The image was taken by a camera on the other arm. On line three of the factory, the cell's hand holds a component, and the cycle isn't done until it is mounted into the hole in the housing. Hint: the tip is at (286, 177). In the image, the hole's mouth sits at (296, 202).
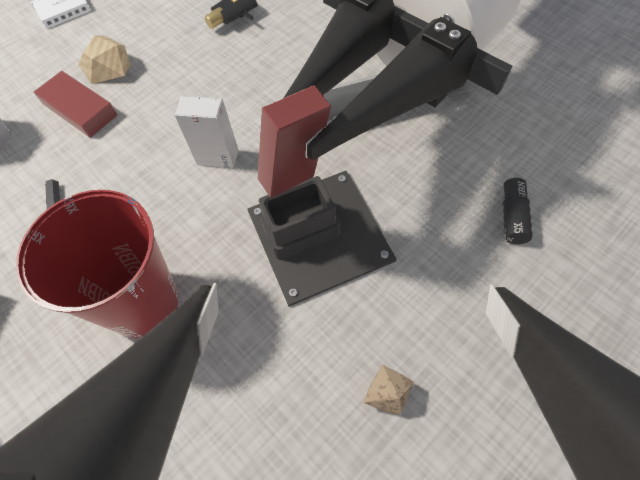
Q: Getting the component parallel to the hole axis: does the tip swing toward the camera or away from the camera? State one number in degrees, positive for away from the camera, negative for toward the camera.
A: -5
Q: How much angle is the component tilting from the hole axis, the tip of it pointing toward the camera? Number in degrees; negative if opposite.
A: -5
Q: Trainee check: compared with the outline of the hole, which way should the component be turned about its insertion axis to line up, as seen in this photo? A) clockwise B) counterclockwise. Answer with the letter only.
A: A
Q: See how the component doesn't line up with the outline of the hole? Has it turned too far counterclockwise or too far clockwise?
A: counterclockwise
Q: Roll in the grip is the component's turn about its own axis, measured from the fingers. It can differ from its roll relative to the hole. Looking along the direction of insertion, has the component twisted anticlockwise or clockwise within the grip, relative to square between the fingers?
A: clockwise
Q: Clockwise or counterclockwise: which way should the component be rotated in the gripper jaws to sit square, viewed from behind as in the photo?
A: Counterclockwise
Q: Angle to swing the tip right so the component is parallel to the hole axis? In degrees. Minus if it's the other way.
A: 10
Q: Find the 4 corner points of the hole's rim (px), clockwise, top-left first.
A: (264, 200), (315, 180), (328, 205), (276, 225)
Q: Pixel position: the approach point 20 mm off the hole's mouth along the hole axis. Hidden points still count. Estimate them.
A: (292, 182)
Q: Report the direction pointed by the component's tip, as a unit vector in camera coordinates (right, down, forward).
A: [-0.14, 0.41, 0.90]
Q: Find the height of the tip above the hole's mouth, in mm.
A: 26 mm
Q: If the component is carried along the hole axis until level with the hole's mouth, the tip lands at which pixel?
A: (291, 204)
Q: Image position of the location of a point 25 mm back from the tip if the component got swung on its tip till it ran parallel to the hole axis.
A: (280, 147)
